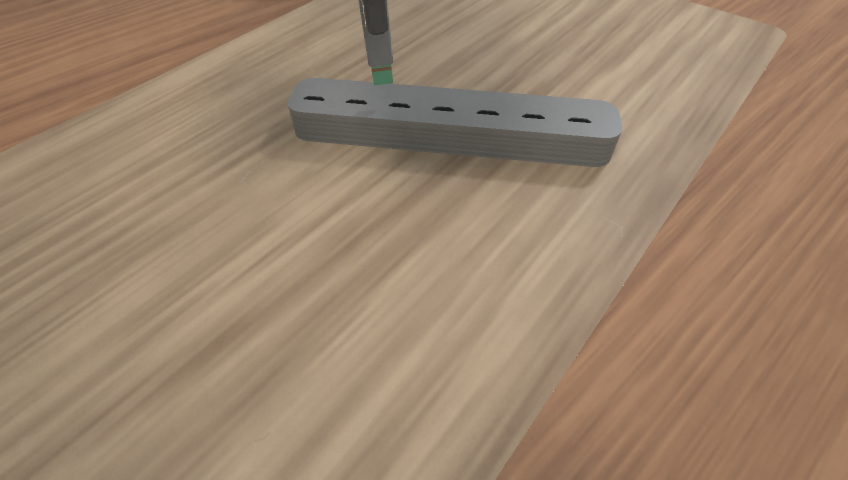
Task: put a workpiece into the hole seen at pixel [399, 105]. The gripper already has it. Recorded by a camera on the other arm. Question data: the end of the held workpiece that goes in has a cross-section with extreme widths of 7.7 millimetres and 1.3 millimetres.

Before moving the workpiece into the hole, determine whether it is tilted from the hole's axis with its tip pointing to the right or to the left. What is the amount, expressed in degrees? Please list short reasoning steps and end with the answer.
Tip at (383,83)
20 mm back along its center line: (377,37)
If it were straight, that would be at (379,34)
The difference has a component of 2.2 px to the left
At about 2.79 px/mm, that's 2.2 / 2.79 = 0.8 mm
Its top leans asin(0.8 / 20) = 2° that way, so its tip points to the right
Answer: 2° right
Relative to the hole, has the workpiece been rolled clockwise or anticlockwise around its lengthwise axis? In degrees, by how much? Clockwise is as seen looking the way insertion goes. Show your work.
Across its tip, its midline runs from (373,84) to (392,82)
Matched to the hole, that would run from (374,82) to (392,83)
So it's rolled about 18° anticlockwise
Answer: 18° anticlockwise
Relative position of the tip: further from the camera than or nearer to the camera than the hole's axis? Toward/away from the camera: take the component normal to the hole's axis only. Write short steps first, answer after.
Tip at (383,83), hole at (399,105)
Gap along the axis ≈ 8.4 mm
Pushed straight in, it lands at (384,101)
Its miss has a component of 4.3 px further from the camera
Scale that way ≈ 1.47 px/mm
Offset = 4.3 / 1.47 = 2.9 mm
Answer: further
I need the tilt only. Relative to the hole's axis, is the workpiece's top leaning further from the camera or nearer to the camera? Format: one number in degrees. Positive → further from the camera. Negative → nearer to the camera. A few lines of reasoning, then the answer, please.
Tip at (383,83)
20 mm back along its center line: (377,37)
If it were straight, that would be at (379,34)
The difference has a component of 2.4 px nearer to the camera
At about 1.41 px/mm, that's 2.4 / 1.41 = 1.7 mm
Its top leans asin(1.7 / 20) = 5° that way, so its tip points further from the camera
Answer: -5
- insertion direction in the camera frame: [0.00, 0.63, 0.78]
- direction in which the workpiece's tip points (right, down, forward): [0.04, 0.56, 0.83]
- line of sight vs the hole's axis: 55°
